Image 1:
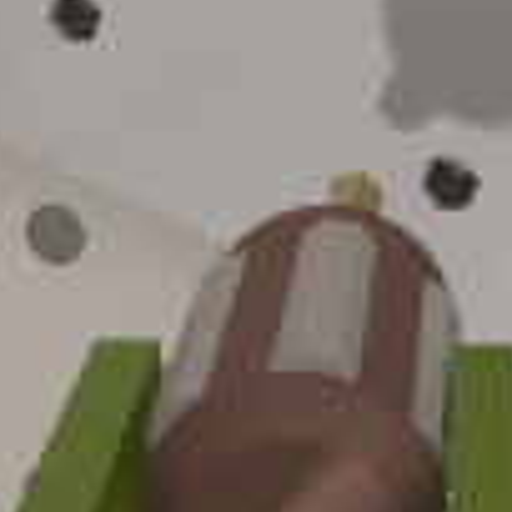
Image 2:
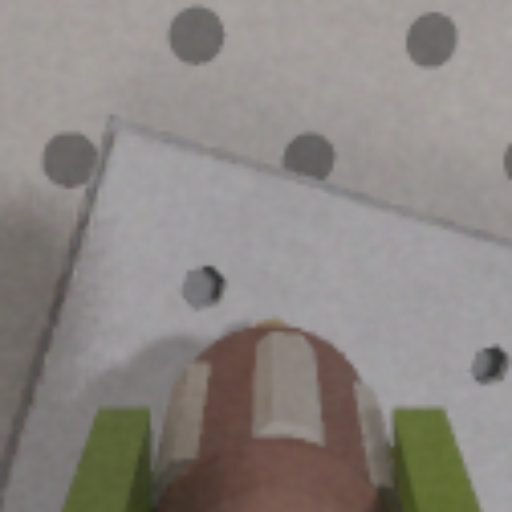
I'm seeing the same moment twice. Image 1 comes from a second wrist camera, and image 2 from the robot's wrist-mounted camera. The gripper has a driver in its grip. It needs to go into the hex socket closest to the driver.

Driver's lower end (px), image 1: (354, 197)
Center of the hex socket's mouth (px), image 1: (449, 184)
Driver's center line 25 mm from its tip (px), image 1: (337, 285)
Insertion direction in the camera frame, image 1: [0.23, -0.23, 0.94]
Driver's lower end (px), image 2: (271, 338)
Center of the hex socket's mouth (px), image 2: (203, 287)
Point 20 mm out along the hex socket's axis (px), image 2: (234, 335)
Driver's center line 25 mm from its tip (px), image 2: (271, 396)
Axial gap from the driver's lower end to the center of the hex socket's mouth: 16.7 mm
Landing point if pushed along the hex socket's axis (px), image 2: (243, 298)
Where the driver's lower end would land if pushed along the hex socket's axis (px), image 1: (399, 161)
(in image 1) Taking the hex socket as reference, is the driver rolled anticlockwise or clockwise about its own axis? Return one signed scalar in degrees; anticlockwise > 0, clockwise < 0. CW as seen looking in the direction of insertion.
4
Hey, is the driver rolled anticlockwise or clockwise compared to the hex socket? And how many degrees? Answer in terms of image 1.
4 degrees anticlockwise
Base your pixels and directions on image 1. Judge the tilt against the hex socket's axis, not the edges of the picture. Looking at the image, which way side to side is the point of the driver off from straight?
Left
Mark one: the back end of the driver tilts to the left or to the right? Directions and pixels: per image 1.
right
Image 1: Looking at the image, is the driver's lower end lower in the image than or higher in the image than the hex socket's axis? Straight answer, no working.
Higher
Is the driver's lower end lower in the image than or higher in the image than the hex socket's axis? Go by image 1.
Higher
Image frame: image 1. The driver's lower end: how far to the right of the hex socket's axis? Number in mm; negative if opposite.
-6.0
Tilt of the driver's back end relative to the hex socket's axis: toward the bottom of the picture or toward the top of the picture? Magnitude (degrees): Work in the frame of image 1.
5 degrees down
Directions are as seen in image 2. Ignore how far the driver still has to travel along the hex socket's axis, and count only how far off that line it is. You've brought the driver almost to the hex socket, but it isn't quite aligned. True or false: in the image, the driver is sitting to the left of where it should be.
False
